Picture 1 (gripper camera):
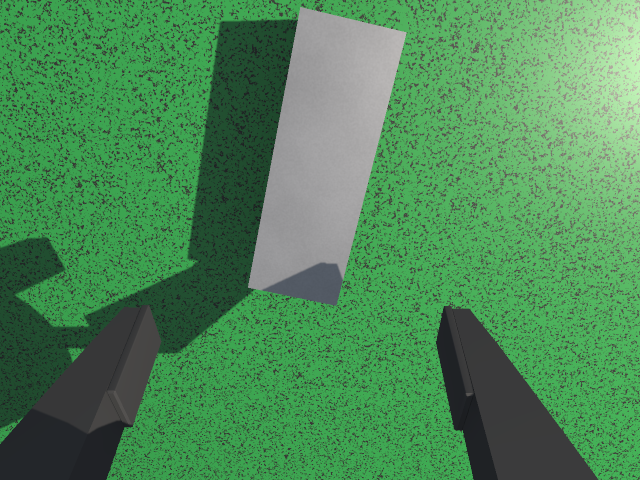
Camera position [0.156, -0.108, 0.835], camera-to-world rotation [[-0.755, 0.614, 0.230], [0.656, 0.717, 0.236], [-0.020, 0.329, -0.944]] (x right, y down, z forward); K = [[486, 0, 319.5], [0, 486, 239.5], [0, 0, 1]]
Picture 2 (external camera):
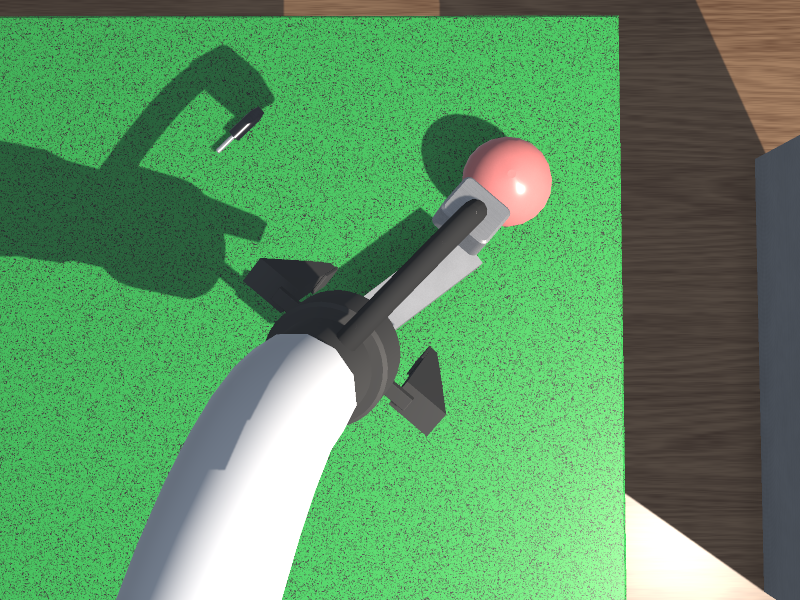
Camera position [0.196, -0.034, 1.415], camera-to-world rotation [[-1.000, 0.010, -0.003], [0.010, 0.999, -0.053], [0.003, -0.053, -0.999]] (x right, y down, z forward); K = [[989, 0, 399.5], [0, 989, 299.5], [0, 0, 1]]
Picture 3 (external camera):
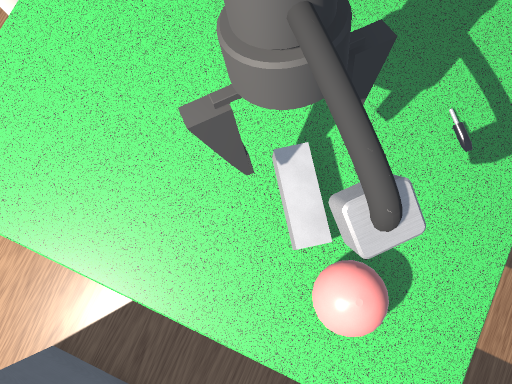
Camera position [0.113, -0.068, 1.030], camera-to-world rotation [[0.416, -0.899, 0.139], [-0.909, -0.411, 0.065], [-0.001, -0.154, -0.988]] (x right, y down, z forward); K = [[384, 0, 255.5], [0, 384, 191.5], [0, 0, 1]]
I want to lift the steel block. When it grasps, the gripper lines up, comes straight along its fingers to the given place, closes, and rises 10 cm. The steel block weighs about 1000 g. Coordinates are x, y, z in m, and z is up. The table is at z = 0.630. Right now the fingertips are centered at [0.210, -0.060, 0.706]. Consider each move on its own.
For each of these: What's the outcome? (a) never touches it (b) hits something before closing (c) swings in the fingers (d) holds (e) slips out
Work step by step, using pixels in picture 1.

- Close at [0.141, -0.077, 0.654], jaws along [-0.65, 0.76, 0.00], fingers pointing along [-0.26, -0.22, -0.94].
Open fingertips: [301, 93] and [533, 129]
Their height above the table: 0.024 m
Way in: a finger hits the steel block at [288, 133].
Answer: b

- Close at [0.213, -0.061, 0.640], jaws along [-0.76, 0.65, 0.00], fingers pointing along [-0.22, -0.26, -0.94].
Open fingertips: [200, 250] and [399, 250]
Their height above the table: 0.010 m
Way in: clear.
The fingers overlap it by 0.030 m from their tips.
Width at the pads: 0.037 m
Once gripped, the pads press on it about 5° from head-on.
Weight: about 1000 g
Center of mass: [321, 161]
That's more twist than the pads can resist.
Answer: c

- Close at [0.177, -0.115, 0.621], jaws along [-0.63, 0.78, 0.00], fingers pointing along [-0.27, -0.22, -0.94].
Open fingertips: [181, 73] and [380, 110]
Their height above the table: -0.009 m
Way in: a finger hits the table at [380, 140].
Answer: b

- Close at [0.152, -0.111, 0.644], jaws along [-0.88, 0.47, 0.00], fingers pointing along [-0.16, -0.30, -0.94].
Open fingertips: [222, 83] and [448, 27]
Their height above the table: 0.014 m
Way in: clear.
The fingers overlap it by 0.028 m from their tips.
Width at the pads: 0.046 m
Once gripped, the pads press on it about 10° from head-on.
Weight: about 1000 g
Center of mass: [321, 161]
That's more twist than the pads can resist.
Answer: c
